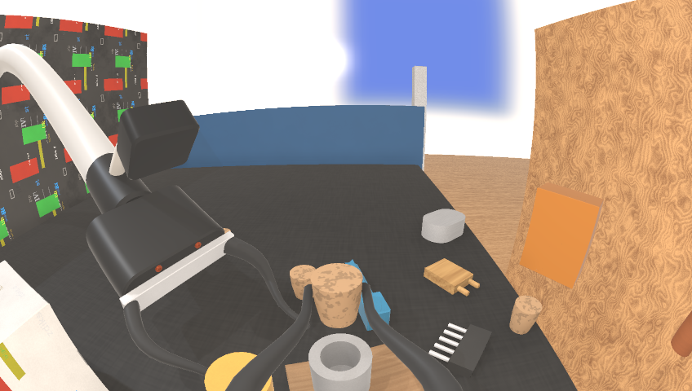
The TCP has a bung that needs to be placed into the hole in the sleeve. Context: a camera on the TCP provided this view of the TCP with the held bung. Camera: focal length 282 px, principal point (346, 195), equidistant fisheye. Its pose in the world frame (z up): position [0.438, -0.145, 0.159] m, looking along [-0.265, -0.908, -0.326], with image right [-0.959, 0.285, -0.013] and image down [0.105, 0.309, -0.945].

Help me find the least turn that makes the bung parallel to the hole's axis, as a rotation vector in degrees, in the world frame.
[0, 0, 0]

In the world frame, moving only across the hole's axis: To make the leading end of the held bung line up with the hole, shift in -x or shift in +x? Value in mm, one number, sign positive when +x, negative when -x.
+0.5

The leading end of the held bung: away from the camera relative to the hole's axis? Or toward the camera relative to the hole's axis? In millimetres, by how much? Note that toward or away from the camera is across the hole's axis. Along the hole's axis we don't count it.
2.8 mm away

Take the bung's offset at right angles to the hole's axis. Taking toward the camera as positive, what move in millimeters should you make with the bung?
2.8 mm

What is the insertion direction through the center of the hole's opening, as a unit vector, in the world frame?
[0.00, 0.00, -1.00]

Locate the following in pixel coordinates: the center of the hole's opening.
(340, 355)

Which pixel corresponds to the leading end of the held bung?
(338, 315)

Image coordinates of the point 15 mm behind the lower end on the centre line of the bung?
(337, 291)

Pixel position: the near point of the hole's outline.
(341, 371)

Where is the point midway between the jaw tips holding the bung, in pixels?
(337, 286)

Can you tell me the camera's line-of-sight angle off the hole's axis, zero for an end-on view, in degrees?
38

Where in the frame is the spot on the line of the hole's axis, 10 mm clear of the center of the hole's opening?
(339, 344)

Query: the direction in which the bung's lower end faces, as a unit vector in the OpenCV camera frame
[0.01, 0.95, 0.33]

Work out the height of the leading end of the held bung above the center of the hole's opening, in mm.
28.7

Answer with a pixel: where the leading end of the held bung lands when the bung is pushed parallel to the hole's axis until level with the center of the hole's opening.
(339, 351)
